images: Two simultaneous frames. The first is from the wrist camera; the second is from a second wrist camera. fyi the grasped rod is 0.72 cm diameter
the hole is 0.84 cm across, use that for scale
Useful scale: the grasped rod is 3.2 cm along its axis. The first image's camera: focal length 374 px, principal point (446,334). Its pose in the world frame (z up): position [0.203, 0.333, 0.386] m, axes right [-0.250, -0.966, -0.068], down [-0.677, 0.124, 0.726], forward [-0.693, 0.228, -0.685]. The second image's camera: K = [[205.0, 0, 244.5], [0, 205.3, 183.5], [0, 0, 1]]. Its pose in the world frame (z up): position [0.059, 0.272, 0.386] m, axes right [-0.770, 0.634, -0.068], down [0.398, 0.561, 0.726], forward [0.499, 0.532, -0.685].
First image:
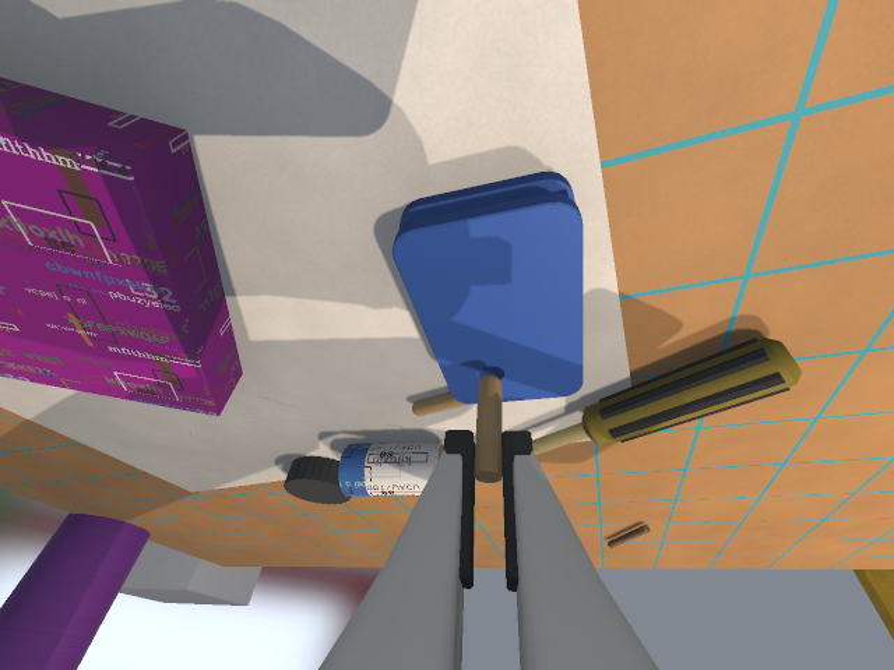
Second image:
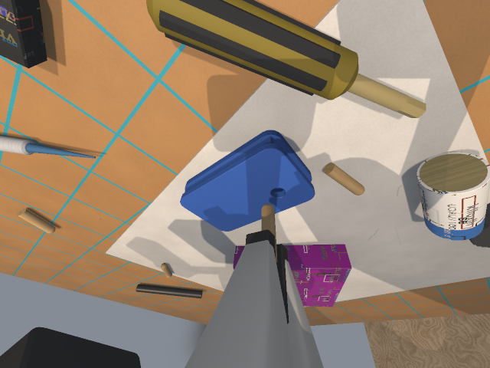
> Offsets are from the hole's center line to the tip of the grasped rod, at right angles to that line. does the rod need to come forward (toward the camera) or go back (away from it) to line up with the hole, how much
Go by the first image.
back, 7 mm
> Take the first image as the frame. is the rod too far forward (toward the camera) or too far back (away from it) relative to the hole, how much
too far forward, 7 mm
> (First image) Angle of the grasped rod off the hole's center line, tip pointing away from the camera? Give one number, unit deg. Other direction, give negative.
0
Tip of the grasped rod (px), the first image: (490,377)
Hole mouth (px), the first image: (491,374)
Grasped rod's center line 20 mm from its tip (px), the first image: (488,435)
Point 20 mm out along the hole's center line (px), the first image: (492,428)
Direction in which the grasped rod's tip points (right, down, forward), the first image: [0.10, -0.73, 0.68]
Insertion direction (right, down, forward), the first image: [0.07, -0.73, 0.68]
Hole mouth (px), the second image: (277,193)
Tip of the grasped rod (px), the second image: (267,204)
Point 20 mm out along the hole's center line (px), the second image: (279,223)
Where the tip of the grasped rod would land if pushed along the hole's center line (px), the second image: (267,196)
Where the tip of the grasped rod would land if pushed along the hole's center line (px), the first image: (490,362)
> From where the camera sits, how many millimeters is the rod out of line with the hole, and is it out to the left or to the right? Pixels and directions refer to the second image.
6 mm, to the left
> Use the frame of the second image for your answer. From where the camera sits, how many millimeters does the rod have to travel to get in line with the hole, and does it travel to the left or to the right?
6 mm, to the right
